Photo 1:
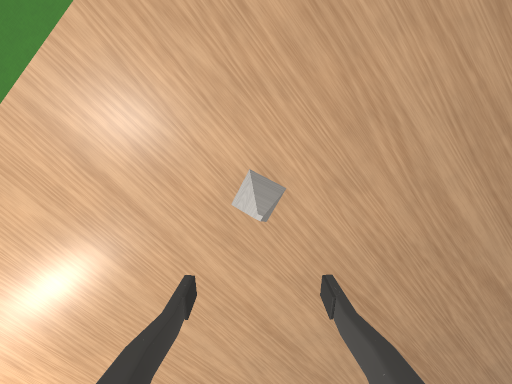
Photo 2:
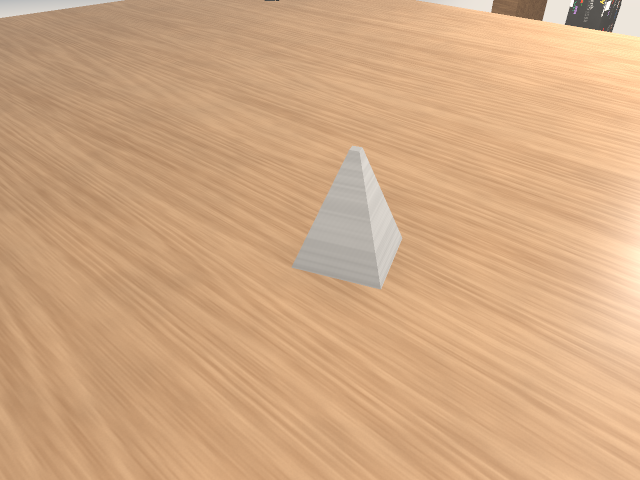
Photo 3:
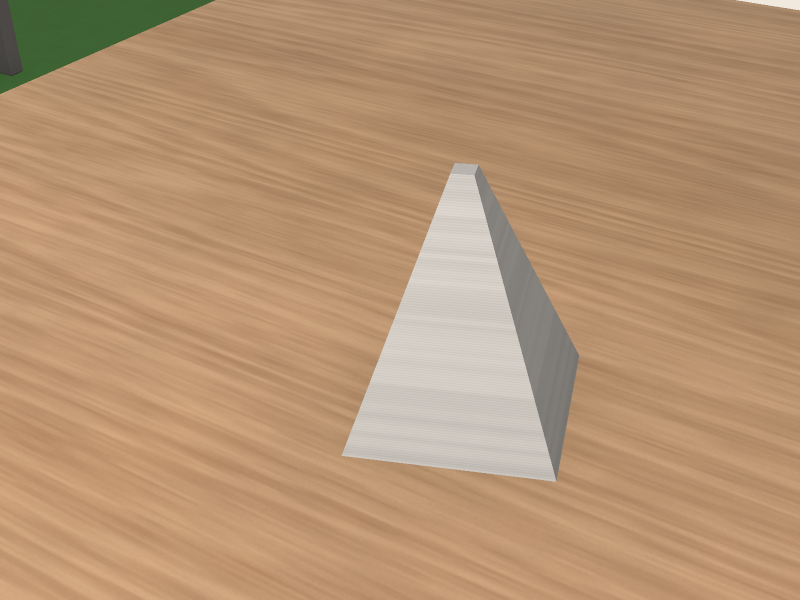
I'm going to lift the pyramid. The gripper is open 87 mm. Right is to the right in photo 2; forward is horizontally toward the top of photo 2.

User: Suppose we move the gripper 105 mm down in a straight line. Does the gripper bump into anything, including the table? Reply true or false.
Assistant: false
